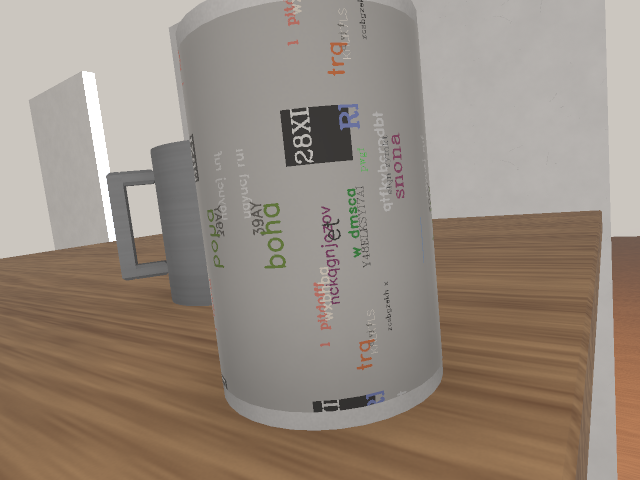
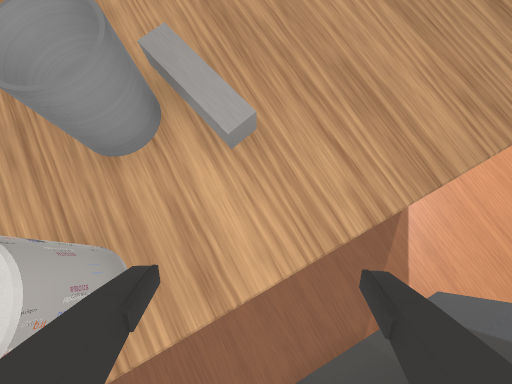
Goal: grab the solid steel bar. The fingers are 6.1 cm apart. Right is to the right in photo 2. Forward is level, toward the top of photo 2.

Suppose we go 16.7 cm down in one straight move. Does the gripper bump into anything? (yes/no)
yes
